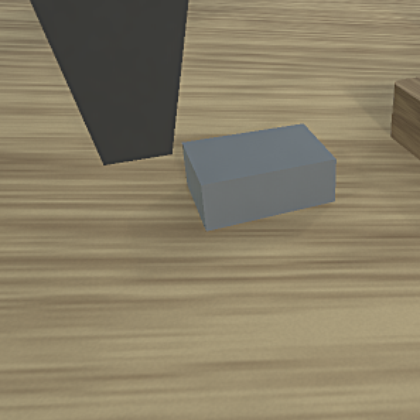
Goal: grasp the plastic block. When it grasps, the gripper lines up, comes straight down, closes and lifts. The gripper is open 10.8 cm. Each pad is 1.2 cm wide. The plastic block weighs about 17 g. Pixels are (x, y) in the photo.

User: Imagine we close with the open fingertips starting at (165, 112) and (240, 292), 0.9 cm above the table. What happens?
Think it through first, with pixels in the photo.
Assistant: Way in: clear.
The fingers overlap it by 0.7 cm from their tips.
Width at the pads: 2.7 cm
Once gripped, the pads press on it head-on.
Weight: about 17 g
Center of mass: (259, 172), 1.9 cm horizontally from the middle of where it's gripped
The pads can hold that.
Answer: It's held firmly, and lifts cleanly.
